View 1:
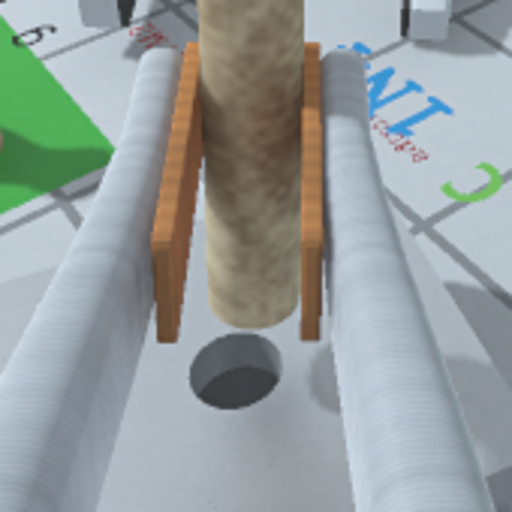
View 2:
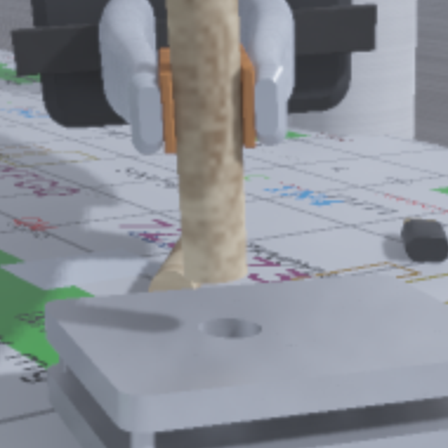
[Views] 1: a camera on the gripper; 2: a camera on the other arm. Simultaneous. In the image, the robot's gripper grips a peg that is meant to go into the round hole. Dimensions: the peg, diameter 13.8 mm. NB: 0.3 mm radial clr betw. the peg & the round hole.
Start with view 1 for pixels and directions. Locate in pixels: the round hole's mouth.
[236, 369]

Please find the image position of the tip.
[254, 294]

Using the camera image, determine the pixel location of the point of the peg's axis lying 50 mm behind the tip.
[251, 7]

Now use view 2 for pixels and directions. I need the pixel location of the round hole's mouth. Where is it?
[230, 328]

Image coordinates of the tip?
[215, 274]

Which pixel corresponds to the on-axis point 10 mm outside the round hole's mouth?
[232, 283]

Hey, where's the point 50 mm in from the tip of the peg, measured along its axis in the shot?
[202, 15]

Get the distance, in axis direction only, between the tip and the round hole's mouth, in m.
0.0126 m

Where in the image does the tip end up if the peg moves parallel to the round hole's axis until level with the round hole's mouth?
[213, 331]

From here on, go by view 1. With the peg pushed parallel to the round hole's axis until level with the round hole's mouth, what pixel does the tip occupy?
[262, 354]

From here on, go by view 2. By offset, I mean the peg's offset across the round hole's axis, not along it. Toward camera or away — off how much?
2.8 mm toward the camera.

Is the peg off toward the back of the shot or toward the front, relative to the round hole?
Toward the front

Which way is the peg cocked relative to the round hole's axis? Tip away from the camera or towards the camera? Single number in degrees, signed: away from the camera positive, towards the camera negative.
1

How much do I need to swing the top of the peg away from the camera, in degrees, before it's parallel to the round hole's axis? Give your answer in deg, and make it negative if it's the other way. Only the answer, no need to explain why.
1

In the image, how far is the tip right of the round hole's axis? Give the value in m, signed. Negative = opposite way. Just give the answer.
-0.0038

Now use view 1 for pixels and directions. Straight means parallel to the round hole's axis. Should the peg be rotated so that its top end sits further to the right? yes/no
no

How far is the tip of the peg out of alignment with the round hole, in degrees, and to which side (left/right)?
5 degrees, left
